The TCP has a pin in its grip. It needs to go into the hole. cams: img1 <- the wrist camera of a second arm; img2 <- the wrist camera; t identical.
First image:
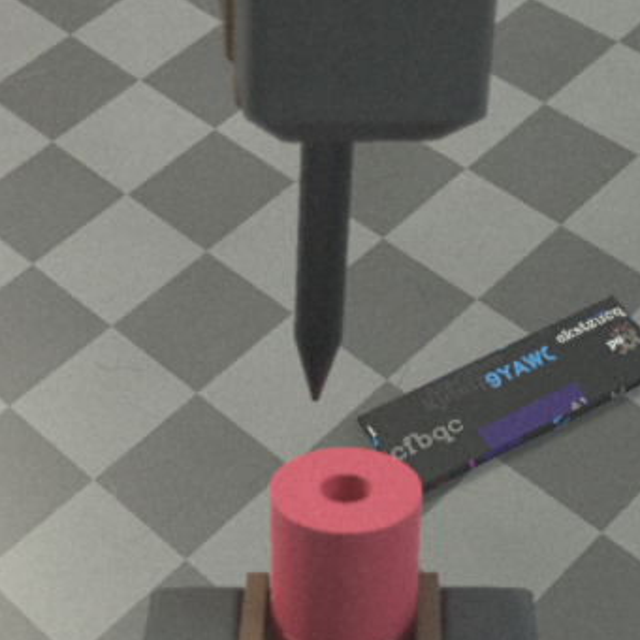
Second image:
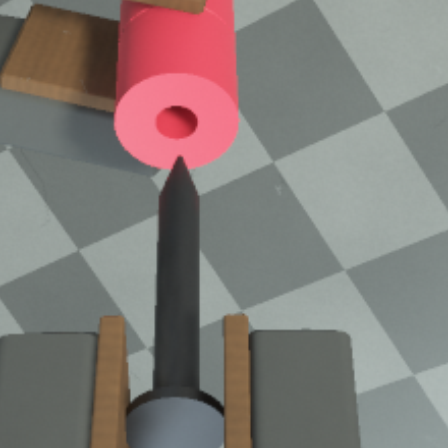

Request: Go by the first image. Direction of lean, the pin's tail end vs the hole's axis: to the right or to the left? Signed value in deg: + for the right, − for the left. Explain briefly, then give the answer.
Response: Tip at (315, 399)
10 mm back along its center line: (321, 273)
If it were straight, that would be at (315, 272)
The difference has a component of 5.9 px to the right
At about 14.81 px/mm, that's 5.9 / 14.81 = 0.4 mm
Its tail end leans asin(0.4 / 10) = 2° that way, so its tip points to the left
So: 2
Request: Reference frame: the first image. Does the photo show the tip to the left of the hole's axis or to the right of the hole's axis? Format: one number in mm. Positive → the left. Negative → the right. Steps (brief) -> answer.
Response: Tip at (315, 399), hole at (345, 488)
Gap along the axis ≈ 7.5 mm
Pushed straight in, it lands at (315, 487)
Its miss has a component of 30.7 px to the left
Scale that way ≈ 13.58 px/mm
Offset = 30.7 / 13.58 = 2.3 mm
So: 2.3
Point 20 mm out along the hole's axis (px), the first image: (349, 239)
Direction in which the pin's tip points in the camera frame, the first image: [-0.07, 0.86, 0.50]
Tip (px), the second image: (179, 157)
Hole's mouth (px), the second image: (176, 122)
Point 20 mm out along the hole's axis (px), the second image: (176, 279)
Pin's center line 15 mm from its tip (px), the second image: (177, 286)
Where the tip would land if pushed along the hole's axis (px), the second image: (179, 103)
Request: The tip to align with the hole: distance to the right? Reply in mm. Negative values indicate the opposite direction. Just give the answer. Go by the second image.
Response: -0.3
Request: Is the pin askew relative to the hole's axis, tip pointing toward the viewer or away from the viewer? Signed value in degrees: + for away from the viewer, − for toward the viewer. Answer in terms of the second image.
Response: -2
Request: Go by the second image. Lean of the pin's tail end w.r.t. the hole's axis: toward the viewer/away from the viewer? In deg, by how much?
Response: 2° away
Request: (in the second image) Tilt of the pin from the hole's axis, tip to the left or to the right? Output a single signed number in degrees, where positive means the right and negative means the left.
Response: 1
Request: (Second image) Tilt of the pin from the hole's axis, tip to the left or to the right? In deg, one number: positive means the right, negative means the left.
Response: 1
